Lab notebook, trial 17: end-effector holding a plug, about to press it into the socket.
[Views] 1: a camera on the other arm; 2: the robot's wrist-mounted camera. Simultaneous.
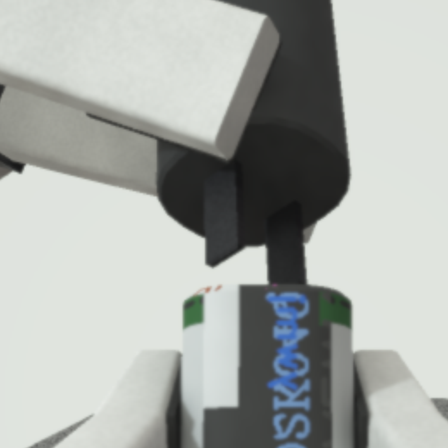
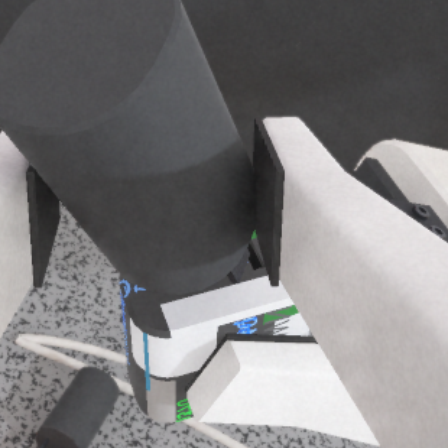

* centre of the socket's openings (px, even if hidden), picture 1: [285, 315]
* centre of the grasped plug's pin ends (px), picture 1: [257, 277]
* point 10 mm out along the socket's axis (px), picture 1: [285, 243]
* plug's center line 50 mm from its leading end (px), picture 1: [246, 28]
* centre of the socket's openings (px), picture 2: [221, 262]
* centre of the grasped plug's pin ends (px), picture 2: [210, 261]
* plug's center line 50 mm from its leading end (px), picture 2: [107, 92]
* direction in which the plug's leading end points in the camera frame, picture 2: [0.34, 0.58, 0.74]
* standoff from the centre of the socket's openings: 6.3 mm
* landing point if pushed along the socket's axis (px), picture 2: [209, 282]
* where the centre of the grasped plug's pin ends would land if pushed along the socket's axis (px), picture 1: [257, 321]
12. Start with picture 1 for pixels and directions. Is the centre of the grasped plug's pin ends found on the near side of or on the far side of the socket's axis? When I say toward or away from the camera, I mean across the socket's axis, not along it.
far side
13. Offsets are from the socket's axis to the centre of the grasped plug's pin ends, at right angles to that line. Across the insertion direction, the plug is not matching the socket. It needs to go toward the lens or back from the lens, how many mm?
Toward the lens, 4.0 mm.
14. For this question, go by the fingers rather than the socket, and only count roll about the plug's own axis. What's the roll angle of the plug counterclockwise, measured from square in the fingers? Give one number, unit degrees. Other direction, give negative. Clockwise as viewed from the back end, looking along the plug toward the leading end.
-24.4
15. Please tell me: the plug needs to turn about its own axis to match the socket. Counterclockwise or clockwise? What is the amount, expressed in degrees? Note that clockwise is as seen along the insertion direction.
counterclockwise, 42.9°
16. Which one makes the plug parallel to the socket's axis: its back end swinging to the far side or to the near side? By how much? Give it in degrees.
near side, 20.1°
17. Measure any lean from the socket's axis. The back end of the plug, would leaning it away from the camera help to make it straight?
No
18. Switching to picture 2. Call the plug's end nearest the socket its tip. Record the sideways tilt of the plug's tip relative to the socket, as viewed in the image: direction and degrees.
Right, 17.4°
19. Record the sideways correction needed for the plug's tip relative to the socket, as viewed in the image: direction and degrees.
Left, 17.4°
